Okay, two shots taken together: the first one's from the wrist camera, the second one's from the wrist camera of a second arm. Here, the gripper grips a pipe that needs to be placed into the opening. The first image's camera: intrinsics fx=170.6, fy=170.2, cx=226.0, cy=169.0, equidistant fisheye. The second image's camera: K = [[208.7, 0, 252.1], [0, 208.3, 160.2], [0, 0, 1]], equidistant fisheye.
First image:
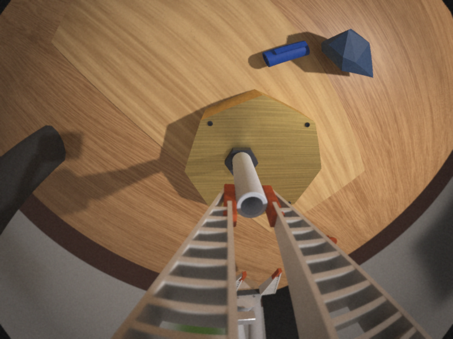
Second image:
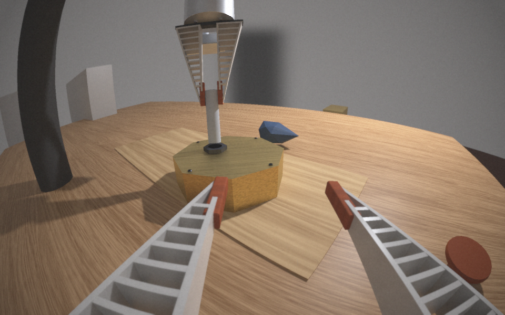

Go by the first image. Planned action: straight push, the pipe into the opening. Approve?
Not yet. Swing the pipe's tail end 11° farther from the camera, pivoting on its leading end. Shift the pipe 5 mm farther from the camera. Then push it straight in.
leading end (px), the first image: [241, 161]
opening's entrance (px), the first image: [241, 163]
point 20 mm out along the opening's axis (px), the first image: [243, 175]
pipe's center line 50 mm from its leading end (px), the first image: [247, 187]
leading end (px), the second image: [214, 142]
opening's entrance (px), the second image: [215, 146]
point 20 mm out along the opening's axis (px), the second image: [213, 131]
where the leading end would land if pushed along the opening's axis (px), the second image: [214, 144]
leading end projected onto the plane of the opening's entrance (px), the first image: [241, 159]
